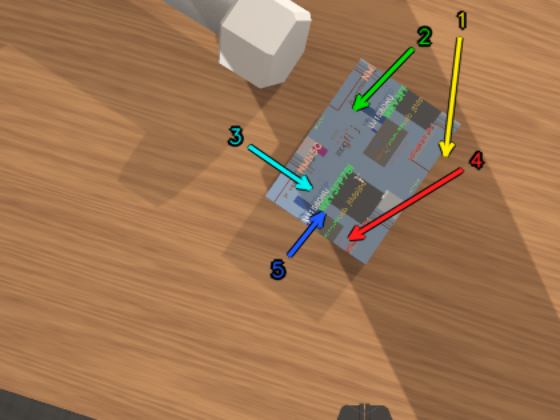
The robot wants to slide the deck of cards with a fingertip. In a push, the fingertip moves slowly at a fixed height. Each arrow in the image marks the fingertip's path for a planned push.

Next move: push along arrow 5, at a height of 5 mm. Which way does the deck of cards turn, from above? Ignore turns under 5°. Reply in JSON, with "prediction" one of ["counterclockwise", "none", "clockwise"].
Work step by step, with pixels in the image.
The push goes from [289, 255] to [322, 214].
In the image, it goes mostly up.
The center of mass is at [363, 163].
The push's line passes through the center of mass.
Pushing up, through the center of mass, slides it with almost no turn.
Answer: {"prediction": "none"}
